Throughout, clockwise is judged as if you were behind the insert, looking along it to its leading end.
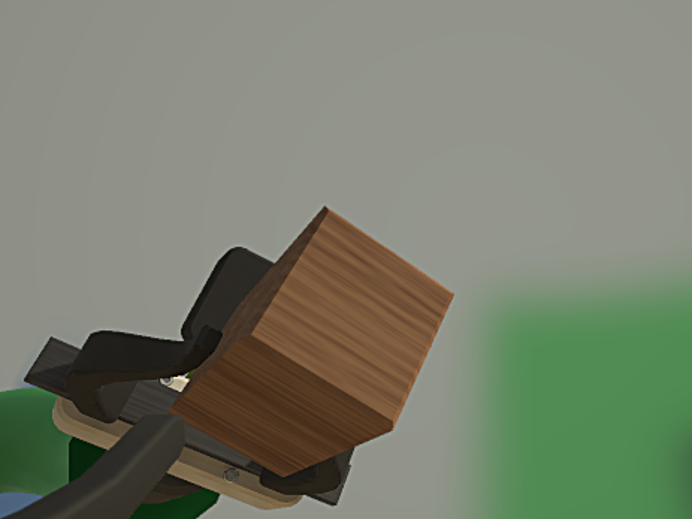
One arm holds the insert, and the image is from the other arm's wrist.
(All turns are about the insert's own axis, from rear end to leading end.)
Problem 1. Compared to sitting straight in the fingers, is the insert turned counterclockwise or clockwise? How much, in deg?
6.6 degrees counterclockwise
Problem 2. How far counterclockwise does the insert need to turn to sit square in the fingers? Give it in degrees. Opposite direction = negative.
-6.6
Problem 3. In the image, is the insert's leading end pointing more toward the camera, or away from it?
toward
